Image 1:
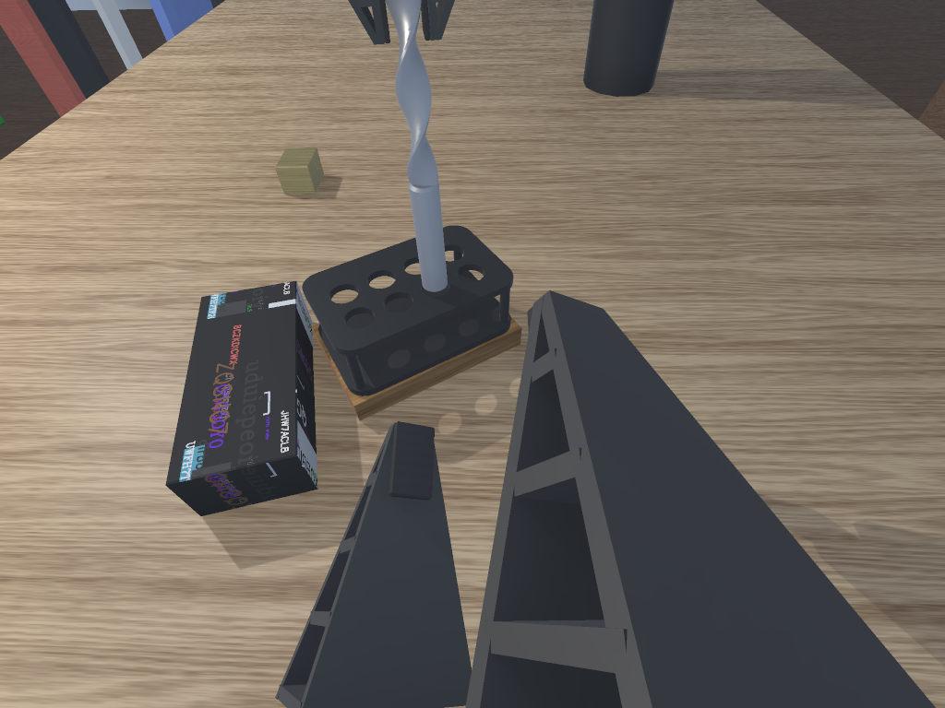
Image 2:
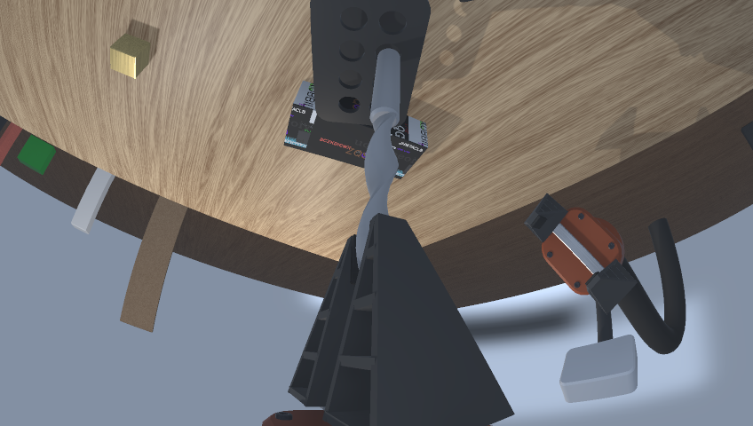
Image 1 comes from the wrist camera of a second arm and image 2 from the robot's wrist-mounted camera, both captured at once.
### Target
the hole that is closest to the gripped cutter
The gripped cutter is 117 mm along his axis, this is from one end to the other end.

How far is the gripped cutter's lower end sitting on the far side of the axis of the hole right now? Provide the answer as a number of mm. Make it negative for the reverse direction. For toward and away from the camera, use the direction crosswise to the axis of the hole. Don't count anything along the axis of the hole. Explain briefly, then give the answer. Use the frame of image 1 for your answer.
Image 1: leading end at (435, 285), hole at (435, 287)
Image 2: leading end at (388, 56), hole at (387, 54)
Let g be the gap along the axis, d the offset away from image 1's camera, and s the offset to the right in image 1
s ≈ 0.0 mm
In image 1 it looks 0.9 mm out along the axis: 0.76 g + 0.65 d = 0.9
In image 2 it looks 0.6 mm across the axis (right is positive): -0.88 d + 0.47 s = 0.6
Solving: g = 1.8 mm, d = -0.7 mm
Final answer: -0.7
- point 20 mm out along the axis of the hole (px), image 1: (431, 253)
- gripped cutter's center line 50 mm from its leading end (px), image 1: (424, 188)
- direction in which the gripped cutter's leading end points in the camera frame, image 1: [0.03, 0.66, 0.75]
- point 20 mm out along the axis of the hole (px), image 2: (386, 73)
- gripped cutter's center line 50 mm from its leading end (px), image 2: (384, 115)
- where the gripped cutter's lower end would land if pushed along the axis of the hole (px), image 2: (389, 55)
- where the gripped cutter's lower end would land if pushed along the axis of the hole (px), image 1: (435, 288)
